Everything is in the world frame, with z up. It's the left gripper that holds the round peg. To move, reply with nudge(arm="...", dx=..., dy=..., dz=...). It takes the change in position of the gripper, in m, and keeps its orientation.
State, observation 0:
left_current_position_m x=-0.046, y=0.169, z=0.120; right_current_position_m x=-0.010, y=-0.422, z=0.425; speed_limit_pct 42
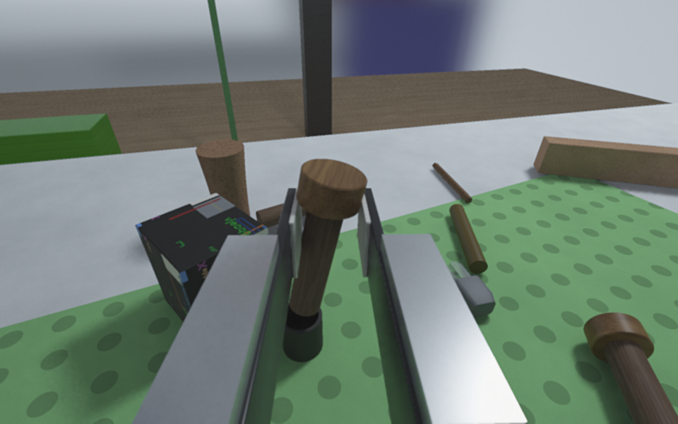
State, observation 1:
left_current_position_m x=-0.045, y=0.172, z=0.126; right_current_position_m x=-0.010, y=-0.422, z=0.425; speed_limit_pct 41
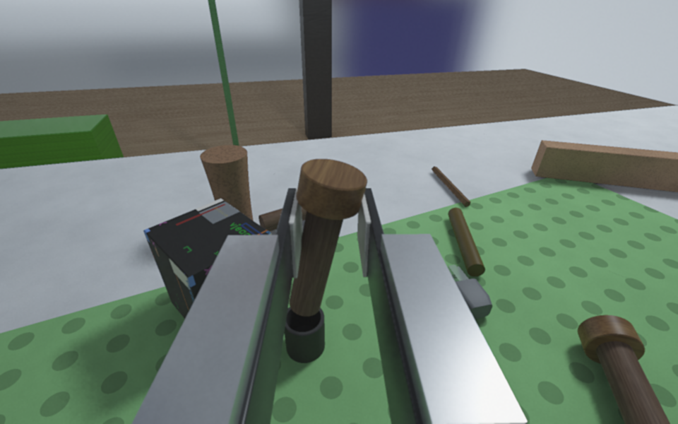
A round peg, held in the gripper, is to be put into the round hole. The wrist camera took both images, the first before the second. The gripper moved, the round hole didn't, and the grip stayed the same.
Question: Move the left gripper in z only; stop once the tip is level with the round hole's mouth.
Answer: nudge(arm="left", dx=0.000, dy=0.000, dz=-0.016)
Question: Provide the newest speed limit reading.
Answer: 41%
